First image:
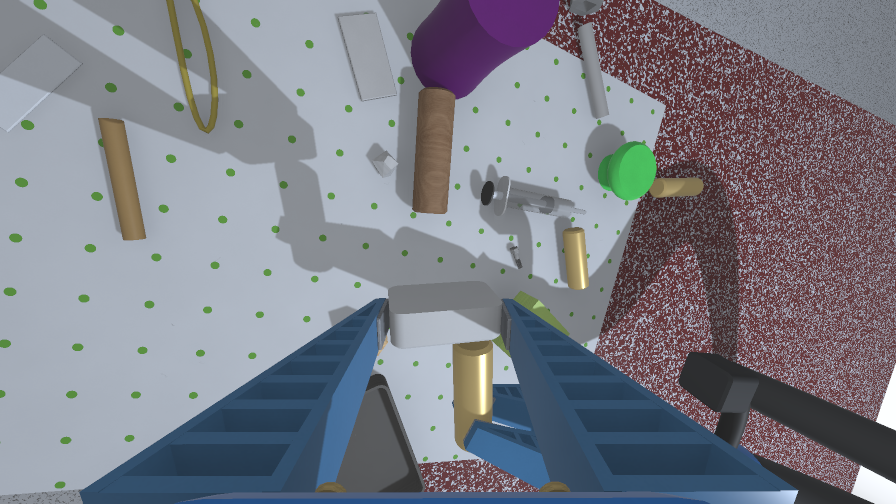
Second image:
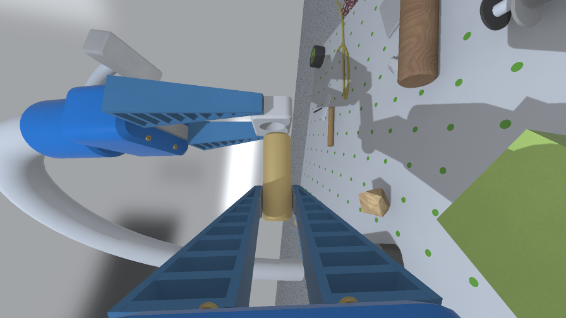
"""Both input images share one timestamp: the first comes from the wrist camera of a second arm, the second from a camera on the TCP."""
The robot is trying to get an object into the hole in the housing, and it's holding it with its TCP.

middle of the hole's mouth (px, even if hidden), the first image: (450, 327)
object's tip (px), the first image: (472, 341)
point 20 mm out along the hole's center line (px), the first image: (450, 362)
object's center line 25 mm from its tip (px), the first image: (472, 382)
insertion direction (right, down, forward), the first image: [0.01, -0.96, -0.27]
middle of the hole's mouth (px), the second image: (272, 126)
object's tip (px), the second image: (277, 135)
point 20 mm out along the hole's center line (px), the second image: (272, 149)
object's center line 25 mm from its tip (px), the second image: (277, 166)
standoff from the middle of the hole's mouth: 11 mm
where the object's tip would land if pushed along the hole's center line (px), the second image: (276, 121)
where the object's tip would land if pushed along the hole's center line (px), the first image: (473, 321)

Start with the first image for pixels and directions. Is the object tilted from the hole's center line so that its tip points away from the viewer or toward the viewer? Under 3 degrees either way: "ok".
ok

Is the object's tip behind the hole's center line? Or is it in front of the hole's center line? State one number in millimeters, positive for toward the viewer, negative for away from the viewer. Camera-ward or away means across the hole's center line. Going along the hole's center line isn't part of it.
-7

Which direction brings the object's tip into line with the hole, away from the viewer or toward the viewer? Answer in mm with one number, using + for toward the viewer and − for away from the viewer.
7

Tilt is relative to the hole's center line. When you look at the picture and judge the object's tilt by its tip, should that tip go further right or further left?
The tip should go further right.

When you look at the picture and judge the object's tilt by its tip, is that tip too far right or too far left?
The tip is too far left.
